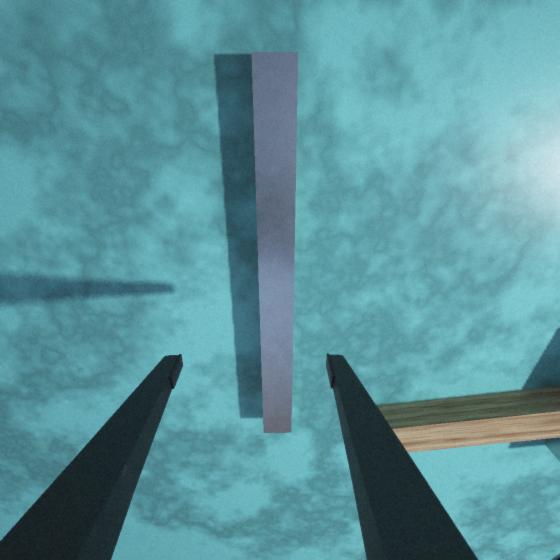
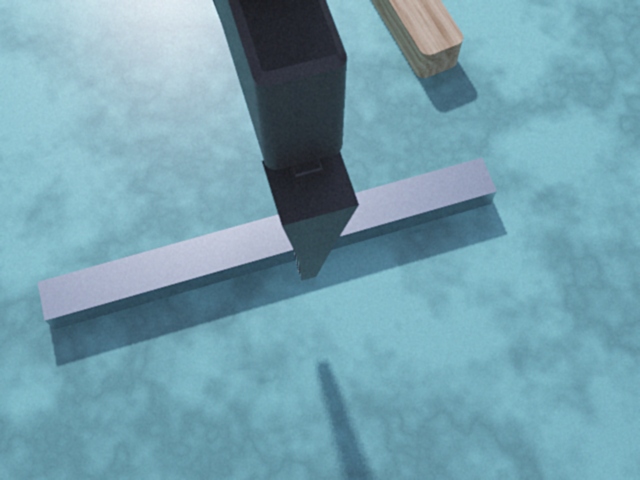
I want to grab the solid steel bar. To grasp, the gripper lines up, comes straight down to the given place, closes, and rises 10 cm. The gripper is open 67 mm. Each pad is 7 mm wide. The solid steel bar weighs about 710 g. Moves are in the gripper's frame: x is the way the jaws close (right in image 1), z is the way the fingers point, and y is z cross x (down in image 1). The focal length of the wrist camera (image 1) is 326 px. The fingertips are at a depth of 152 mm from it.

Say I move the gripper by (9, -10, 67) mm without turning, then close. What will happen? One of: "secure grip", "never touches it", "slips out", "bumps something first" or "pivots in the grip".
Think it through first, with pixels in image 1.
Open fingertips: (221, 280) and (326, 280)
Their height above the table: 10 mm
Way in: clear.
The fingers overlap it by 7 mm from their tips.
Width at the pads: 21 mm
Once gripped, the pads press on it head-on.
Weight: about 710 g
Center of mass: (276, 284), 4 mm horizontally from the middle of where it's gripped
The pads can hold that.
Answer: secure grip

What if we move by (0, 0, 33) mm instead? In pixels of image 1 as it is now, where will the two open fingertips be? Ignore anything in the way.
(198, 322) and (317, 321)

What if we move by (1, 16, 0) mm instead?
(189, 386) and (326, 385)
